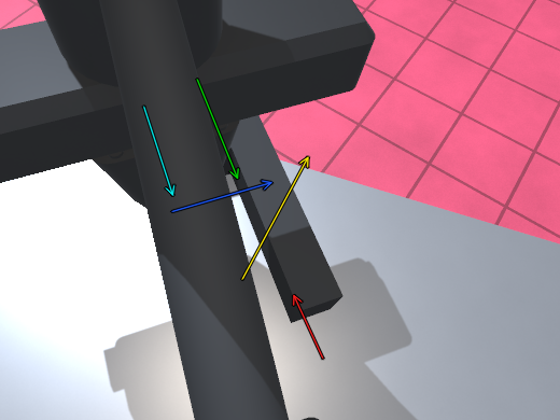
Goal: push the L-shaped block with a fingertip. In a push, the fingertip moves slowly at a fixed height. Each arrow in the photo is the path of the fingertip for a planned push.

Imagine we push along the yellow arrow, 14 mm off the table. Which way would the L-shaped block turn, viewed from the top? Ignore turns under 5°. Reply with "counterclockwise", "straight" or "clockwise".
counterclockwise

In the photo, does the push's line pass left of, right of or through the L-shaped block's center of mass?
Right of it

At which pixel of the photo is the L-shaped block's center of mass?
[246, 193]

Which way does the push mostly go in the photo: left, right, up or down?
up

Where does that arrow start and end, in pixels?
From [242, 279] to [307, 157]
